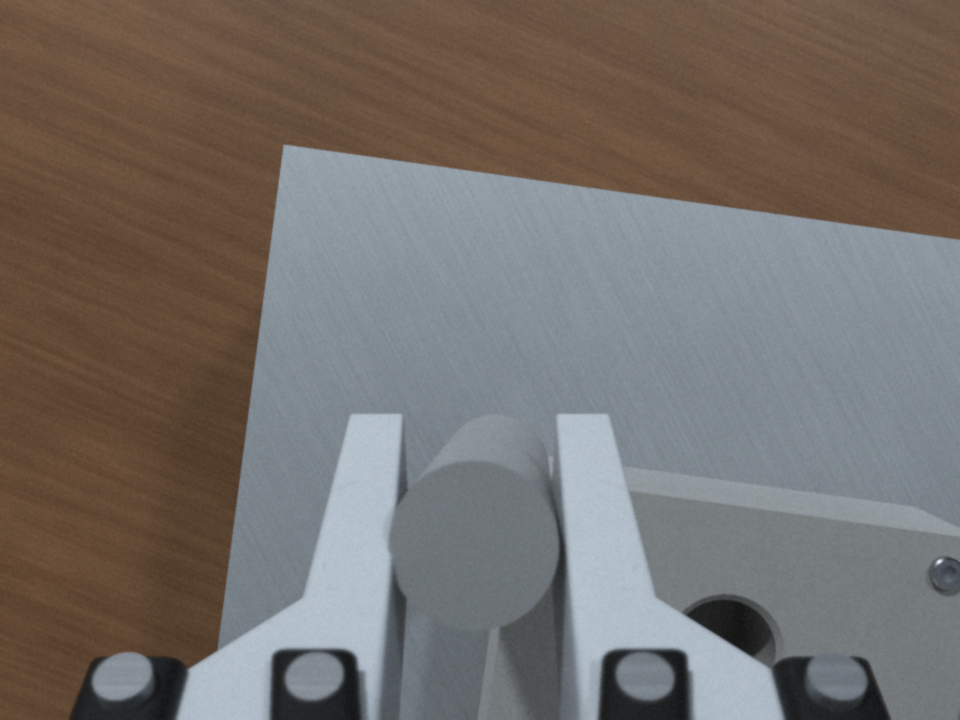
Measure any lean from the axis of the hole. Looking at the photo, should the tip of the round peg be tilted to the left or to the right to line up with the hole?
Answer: To the left.

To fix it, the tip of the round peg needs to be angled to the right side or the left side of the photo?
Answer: It needs to be angled to the left side.

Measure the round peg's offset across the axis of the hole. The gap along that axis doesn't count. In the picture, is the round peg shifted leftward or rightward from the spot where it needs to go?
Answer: It's shifted leftward.

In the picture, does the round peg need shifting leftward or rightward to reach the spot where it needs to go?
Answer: It needs shifting rightward.

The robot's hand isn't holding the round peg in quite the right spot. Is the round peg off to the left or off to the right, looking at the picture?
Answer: It's off to the left.

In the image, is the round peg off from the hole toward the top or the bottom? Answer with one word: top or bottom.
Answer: top

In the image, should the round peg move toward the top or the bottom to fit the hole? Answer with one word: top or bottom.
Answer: bottom

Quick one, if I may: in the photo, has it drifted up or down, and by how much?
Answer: Up, 28.3 mm

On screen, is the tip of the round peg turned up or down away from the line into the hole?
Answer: down

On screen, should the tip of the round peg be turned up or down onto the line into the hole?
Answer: up

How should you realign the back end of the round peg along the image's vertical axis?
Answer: Tilt it down
